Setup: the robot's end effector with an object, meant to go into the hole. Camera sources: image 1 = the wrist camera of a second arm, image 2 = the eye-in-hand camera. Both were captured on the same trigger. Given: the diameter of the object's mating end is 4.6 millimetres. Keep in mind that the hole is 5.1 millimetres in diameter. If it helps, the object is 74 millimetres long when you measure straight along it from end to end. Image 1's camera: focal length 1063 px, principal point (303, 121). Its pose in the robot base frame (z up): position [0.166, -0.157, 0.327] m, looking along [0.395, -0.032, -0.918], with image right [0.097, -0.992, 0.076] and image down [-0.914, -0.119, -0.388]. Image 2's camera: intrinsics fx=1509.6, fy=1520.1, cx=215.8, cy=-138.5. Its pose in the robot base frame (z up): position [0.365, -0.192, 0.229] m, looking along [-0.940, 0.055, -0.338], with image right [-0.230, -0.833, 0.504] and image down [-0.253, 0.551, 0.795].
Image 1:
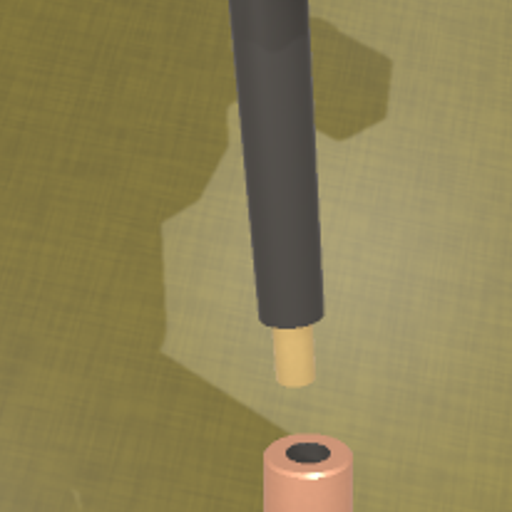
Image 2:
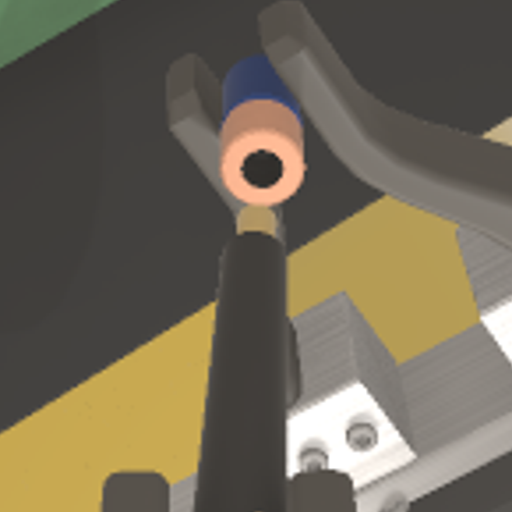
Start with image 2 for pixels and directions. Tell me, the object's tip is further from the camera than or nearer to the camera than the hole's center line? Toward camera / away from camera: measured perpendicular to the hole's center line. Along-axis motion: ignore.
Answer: further
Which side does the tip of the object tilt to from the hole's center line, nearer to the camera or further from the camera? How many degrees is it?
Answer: 4° nearer
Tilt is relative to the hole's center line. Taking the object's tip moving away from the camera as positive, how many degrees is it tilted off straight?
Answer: -4°
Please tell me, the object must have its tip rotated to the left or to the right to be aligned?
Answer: To the left.
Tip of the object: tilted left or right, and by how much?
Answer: Right by 2°
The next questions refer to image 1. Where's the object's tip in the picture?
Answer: (296, 378)
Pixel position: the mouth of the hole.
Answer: (308, 452)
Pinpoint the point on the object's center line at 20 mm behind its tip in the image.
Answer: (283, 210)
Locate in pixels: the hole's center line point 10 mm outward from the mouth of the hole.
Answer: (308, 371)
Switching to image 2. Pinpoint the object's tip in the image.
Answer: (256, 219)
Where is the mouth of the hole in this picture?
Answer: (262, 169)
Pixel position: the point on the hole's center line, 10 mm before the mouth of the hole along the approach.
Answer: (262, 210)
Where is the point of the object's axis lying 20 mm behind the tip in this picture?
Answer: (250, 329)
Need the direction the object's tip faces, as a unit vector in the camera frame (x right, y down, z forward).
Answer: [0.06, -0.35, 0.93]
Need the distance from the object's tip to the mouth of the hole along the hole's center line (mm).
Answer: 9.5
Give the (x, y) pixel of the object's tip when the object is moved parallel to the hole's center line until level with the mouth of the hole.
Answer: (256, 179)
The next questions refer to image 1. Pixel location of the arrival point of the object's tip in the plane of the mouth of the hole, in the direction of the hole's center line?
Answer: (296, 456)
